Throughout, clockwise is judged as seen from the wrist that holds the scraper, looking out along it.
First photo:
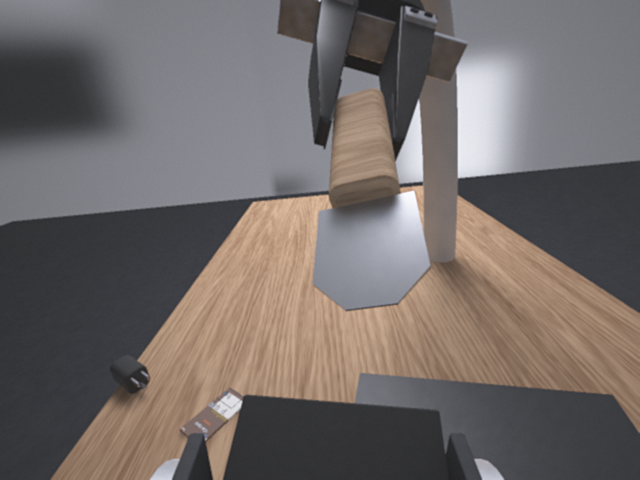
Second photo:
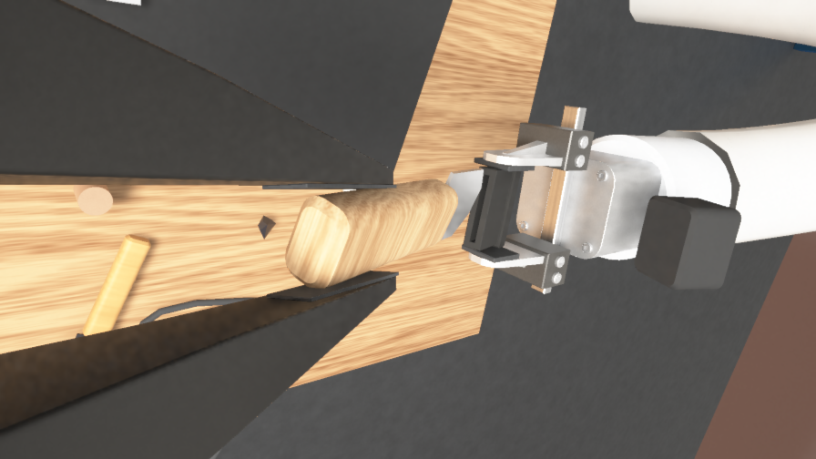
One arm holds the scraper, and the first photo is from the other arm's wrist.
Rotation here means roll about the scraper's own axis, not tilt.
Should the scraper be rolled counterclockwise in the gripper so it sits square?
Yes

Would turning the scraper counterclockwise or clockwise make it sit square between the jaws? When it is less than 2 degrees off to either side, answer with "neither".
Counterclockwise

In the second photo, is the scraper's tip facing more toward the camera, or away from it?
Away
